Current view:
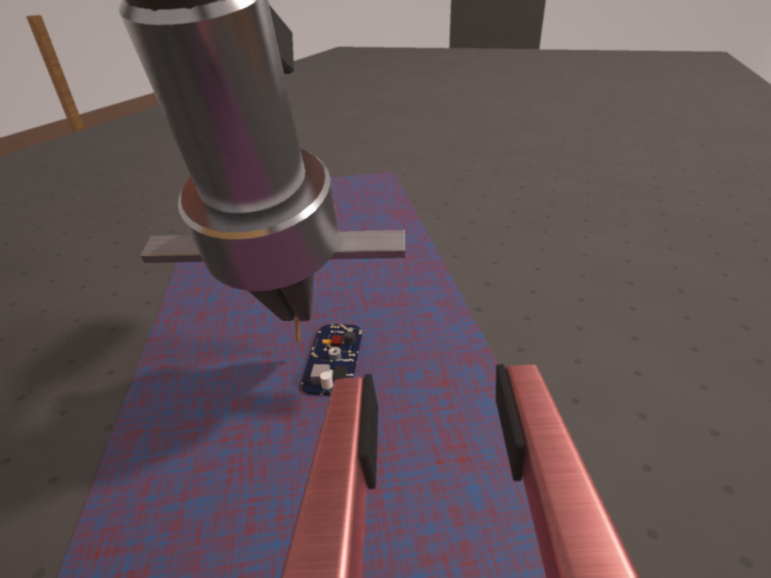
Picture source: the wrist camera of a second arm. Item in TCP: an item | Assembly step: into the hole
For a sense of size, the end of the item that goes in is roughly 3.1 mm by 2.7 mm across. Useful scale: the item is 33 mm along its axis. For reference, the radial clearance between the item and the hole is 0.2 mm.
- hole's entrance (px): (334, 351)
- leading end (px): (297, 341)
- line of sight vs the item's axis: 58.0°
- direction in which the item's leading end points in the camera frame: [-0.04, 0.90, 0.43]
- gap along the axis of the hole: 7 mm
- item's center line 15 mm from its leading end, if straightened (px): (294, 322)
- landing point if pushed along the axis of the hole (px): (299, 349)
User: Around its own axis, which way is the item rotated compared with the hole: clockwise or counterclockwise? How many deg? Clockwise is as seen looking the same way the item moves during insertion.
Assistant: Can't tell exactly from this view: probably between 41.0° clockwise and 31.0° counterclockwise. I'd look again from closer, or from another side.
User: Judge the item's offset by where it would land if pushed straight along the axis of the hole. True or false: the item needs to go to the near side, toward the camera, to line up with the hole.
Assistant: True
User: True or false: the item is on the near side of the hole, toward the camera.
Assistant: False
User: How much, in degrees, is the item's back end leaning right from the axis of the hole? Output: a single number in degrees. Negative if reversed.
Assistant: 6.2
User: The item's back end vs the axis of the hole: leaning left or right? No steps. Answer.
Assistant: right
